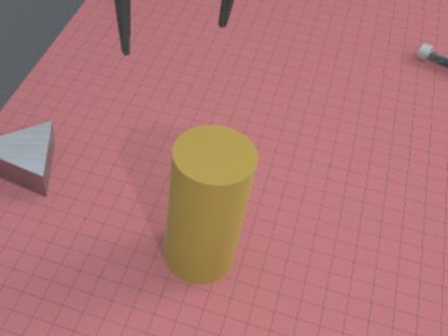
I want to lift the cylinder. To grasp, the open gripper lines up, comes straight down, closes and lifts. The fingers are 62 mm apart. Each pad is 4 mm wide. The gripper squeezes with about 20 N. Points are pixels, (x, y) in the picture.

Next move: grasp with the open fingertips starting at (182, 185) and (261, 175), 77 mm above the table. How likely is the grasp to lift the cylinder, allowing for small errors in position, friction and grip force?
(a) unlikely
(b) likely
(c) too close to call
a
